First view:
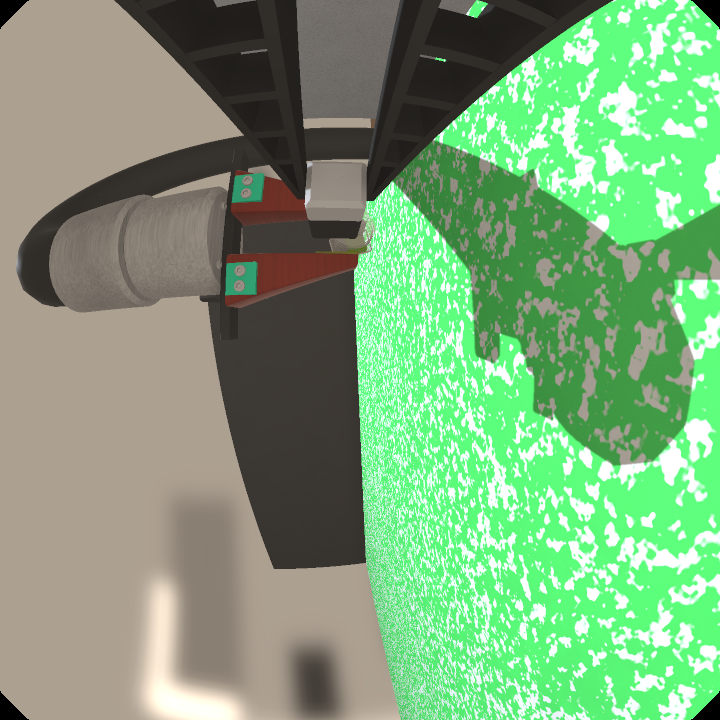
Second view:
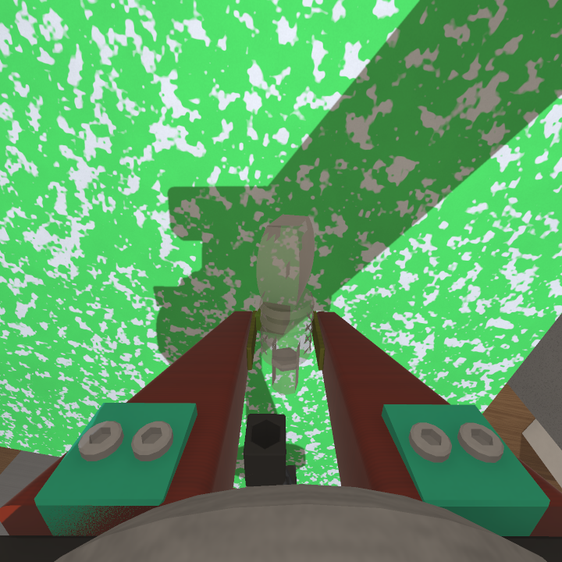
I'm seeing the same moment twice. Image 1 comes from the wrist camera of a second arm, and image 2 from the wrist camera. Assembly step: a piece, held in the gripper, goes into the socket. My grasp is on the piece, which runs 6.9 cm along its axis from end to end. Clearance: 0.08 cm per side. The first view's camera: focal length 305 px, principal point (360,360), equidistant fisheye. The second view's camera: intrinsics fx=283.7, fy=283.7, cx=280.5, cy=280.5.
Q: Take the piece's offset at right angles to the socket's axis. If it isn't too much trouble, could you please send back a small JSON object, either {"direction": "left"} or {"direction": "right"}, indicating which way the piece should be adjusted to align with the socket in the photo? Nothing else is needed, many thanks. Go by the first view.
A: {"direction": "left"}

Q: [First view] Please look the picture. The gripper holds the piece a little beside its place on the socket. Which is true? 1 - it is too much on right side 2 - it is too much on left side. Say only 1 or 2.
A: 1

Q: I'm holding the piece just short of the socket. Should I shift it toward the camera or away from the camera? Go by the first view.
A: I should shift it toward the camera.

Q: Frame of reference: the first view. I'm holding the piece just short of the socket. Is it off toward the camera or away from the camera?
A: It's off away from the camera.

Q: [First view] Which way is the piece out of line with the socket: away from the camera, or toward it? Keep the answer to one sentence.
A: It is out of line away from the camera.
